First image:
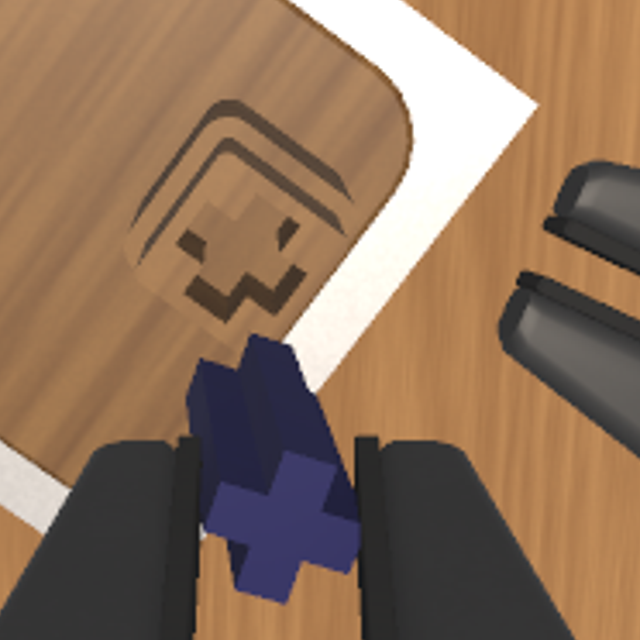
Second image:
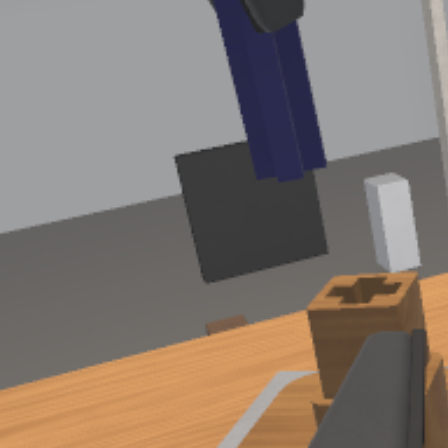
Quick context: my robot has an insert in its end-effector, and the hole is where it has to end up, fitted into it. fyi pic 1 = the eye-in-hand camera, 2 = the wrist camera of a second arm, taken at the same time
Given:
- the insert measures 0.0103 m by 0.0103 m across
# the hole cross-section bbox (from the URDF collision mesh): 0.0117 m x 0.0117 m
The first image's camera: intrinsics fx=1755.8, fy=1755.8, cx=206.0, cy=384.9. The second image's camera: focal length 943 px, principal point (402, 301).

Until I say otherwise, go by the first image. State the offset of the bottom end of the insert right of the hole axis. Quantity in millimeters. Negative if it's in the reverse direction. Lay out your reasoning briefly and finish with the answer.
Tip at (251, 396), hole at (241, 259)
Gap along the axis ≈ 21.5 mm
Pushed straight in, it lands at (249, 342)
Its miss has a component of 8.6 px right
Scale that way ≈ 10.62 px/mm
Offset = 8.6 / 10.62 = 0.8 mm
=> 0.8

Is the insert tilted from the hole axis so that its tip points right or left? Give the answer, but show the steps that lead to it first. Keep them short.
Tip at (251, 396)
30 mm back along its center line: (284, 524)
If it were straight, that would be at (253, 503)
The difference has a component of 30.7 px right
At about 15.08 px/mm, that's 30.7 / 15.08 = 2.0 mm
Its tail end leans asin(2.0 / 30) = 4° that way, so its tip points left
=> left

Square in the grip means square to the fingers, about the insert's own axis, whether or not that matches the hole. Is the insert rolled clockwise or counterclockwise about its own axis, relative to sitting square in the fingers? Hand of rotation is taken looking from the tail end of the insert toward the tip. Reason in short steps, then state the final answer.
Across its tip, its midline runs from (192, 377) to (309, 414)
Square in the fingers, that would run from (189, 397) to (312, 394)
So it's rolled about 19° clockwise
=> clockwise

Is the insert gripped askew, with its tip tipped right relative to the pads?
no

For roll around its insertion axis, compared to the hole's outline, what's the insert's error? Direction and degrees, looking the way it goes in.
Counterclockwise 18°

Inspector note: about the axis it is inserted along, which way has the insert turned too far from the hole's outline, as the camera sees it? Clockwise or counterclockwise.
counterclockwise

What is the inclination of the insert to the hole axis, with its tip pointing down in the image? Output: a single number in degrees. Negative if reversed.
-3

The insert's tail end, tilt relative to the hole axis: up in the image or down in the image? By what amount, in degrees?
3 degrees down

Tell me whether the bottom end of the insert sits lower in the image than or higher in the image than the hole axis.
lower

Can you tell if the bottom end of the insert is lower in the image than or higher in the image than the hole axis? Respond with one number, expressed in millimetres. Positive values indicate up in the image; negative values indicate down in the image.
-7.9
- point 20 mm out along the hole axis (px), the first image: (241, 298)
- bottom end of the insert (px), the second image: (292, 170)
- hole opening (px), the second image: (363, 290)
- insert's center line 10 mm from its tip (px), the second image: (277, 103)
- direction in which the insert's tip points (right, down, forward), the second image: [0.17, 0.89, 0.42]
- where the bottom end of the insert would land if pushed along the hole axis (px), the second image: (317, 304)
